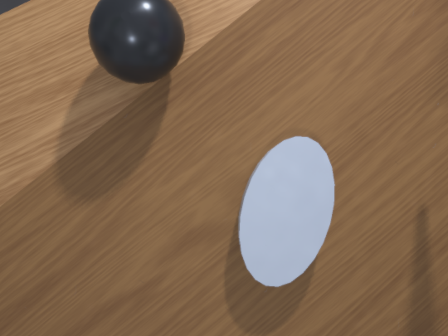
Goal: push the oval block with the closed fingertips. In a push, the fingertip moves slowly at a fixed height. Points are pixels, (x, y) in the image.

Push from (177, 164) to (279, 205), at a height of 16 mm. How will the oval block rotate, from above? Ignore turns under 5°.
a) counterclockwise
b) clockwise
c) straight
c
